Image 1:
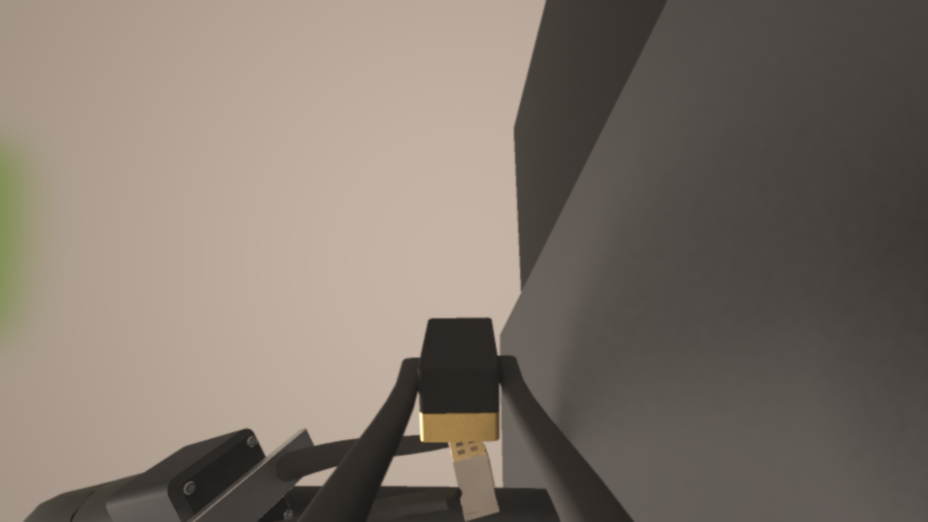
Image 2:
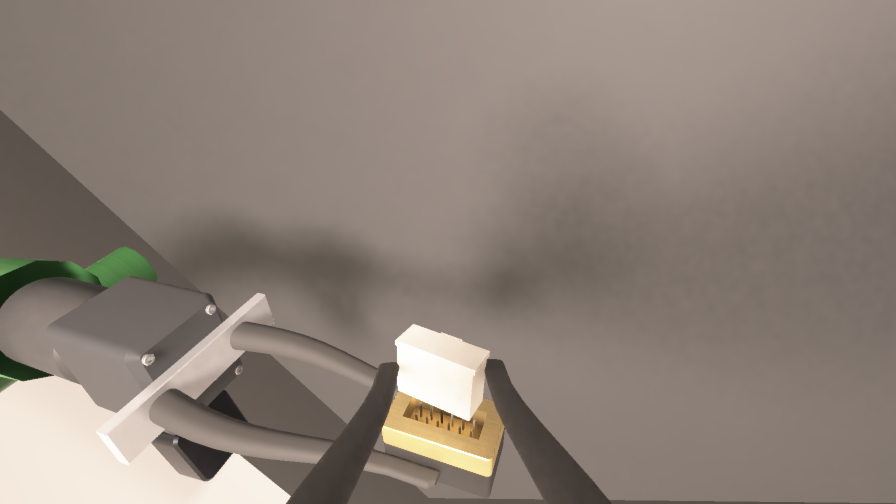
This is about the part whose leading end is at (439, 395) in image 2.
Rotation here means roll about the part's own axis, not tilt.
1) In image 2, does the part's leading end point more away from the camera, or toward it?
Away
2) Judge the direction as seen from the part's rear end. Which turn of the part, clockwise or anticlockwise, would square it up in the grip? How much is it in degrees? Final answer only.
Anticlockwise, 30 deg
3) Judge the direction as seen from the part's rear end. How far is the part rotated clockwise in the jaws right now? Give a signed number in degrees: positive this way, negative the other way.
30
